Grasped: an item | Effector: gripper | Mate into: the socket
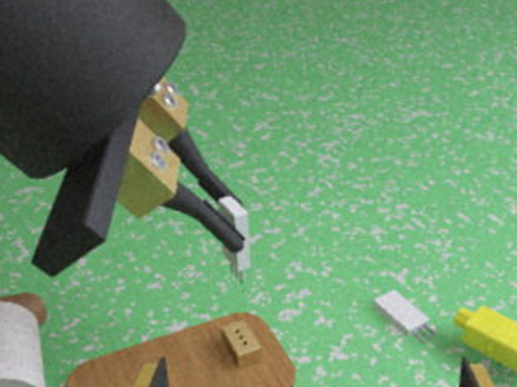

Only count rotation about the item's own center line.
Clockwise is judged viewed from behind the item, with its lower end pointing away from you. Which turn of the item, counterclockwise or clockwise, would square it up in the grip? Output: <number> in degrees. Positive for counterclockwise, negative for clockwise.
-29
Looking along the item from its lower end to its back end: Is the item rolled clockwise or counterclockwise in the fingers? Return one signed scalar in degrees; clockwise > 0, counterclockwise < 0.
+29
